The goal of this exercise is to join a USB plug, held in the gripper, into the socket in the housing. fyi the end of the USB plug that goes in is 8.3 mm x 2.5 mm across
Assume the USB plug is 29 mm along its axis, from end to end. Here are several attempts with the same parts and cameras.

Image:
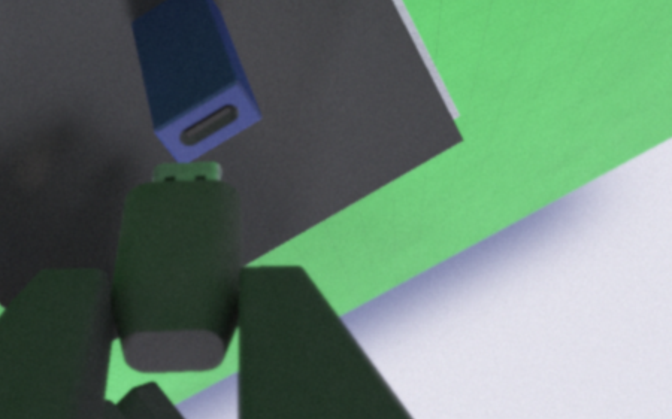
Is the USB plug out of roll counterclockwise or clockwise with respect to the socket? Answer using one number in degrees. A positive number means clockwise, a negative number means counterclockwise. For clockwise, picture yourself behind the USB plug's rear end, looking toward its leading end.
+26
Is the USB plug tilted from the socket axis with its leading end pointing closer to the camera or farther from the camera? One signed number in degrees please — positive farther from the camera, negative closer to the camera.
-2
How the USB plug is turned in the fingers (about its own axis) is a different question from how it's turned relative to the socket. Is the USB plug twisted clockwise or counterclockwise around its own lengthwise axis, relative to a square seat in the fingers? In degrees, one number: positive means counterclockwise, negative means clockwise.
+2
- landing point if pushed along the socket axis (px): [178, 133]

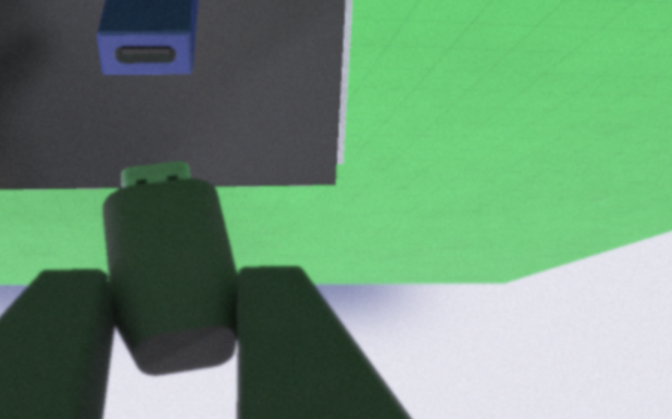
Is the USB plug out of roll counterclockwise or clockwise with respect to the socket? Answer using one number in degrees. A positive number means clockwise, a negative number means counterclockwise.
0
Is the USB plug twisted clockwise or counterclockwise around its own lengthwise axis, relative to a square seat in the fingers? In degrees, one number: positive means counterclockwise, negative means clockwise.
0
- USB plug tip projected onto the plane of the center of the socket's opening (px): [167, 67]
